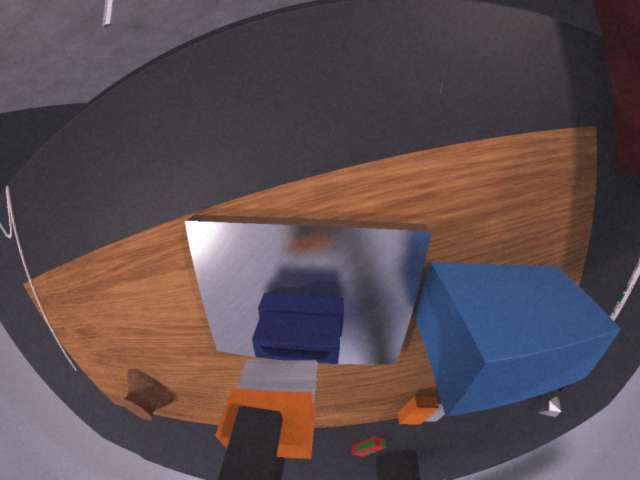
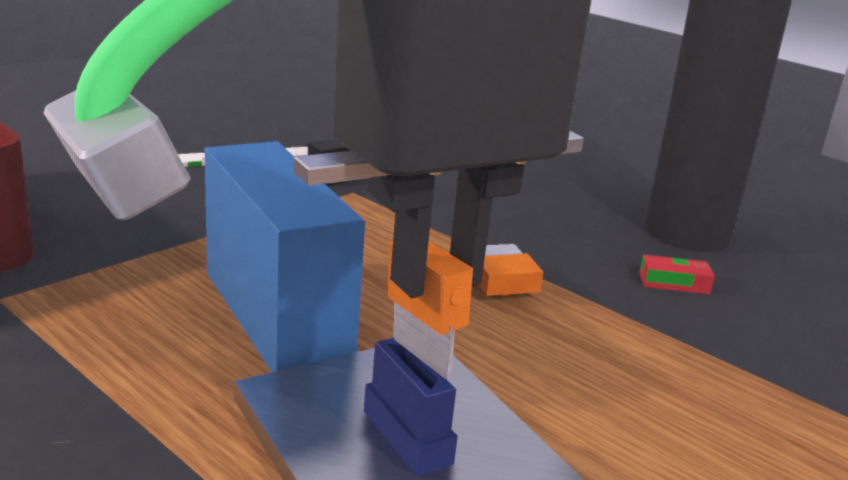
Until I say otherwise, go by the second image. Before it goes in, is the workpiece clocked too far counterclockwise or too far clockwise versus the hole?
counterclockwise

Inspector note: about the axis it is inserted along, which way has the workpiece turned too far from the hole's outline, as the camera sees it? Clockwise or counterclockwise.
counterclockwise

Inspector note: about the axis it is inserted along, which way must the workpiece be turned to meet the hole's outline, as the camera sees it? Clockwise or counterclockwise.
clockwise

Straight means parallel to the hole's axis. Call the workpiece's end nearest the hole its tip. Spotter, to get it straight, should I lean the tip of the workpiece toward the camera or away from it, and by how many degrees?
Toward the camera, 2°

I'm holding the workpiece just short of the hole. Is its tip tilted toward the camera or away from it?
Away from the camera.

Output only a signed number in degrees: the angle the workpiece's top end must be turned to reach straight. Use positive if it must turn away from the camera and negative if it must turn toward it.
2

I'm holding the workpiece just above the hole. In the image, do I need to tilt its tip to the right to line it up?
No

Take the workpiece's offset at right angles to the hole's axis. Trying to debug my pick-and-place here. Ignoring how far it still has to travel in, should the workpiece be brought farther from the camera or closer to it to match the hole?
Farther

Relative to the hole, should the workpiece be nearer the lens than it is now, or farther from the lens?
Farther

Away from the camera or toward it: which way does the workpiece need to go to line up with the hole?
away

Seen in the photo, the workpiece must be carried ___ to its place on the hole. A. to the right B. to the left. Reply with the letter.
B

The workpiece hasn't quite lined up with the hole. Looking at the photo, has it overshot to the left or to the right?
It has overshot to the right.

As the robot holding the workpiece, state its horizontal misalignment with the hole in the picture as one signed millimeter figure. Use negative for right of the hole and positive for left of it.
-3.8 mm
